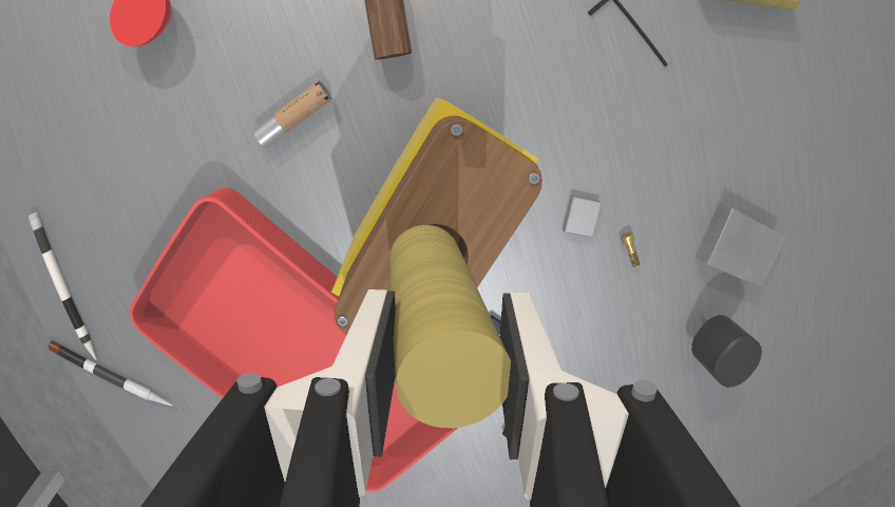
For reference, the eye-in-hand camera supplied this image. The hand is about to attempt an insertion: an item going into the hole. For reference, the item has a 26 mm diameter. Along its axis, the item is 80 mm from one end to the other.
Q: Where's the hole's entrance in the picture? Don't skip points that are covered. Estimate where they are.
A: [434, 257]
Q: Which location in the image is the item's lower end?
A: [425, 259]
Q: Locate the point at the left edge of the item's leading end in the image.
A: [389, 262]
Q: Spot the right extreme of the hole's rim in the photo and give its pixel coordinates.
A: [468, 254]
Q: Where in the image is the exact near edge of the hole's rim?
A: [431, 224]
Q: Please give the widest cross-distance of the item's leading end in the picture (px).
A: 70
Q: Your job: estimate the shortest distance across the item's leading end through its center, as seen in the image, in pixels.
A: 66
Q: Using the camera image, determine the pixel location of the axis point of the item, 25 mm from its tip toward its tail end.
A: [431, 285]
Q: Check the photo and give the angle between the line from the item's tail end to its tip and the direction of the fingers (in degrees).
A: 8
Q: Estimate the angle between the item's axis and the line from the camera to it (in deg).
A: 20
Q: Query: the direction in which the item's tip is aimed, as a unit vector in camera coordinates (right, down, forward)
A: [-0.14, -0.33, 0.93]
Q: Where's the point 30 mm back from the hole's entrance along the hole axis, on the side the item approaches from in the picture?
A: [437, 288]
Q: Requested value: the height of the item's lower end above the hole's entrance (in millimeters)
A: 6.4
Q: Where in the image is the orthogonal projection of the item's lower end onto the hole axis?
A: [434, 262]
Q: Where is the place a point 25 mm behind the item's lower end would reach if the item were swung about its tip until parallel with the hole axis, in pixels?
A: [426, 285]
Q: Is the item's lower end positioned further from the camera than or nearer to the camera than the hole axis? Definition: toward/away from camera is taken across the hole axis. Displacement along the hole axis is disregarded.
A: nearer
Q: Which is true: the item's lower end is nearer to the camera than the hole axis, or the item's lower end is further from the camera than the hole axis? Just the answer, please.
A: nearer
